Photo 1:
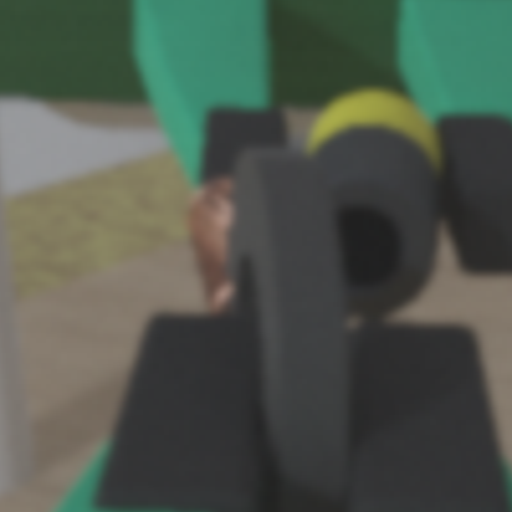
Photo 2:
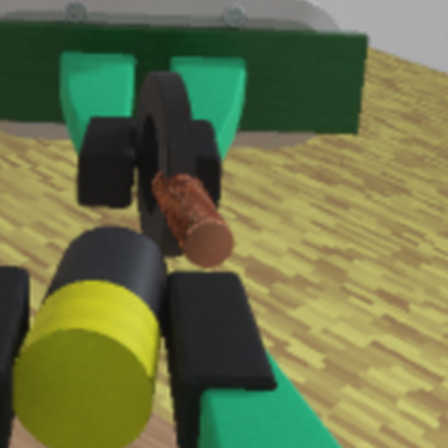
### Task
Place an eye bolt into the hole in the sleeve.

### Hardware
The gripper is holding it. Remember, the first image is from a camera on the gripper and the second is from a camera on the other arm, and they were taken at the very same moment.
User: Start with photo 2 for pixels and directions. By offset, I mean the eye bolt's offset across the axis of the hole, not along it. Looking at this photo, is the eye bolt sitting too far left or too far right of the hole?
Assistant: It's sitting too far right.
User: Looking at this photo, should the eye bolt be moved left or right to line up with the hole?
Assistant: It should be moved left.
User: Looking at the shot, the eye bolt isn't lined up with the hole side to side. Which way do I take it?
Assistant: Left
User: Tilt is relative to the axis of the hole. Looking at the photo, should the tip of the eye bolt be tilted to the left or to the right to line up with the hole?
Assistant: To the left.
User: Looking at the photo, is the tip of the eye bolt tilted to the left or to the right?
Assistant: To the right.
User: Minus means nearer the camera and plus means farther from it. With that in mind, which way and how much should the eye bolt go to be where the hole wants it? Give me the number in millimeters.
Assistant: +4.2 mm
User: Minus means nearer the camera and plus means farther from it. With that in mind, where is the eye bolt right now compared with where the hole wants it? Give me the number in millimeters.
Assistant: -4.2 mm
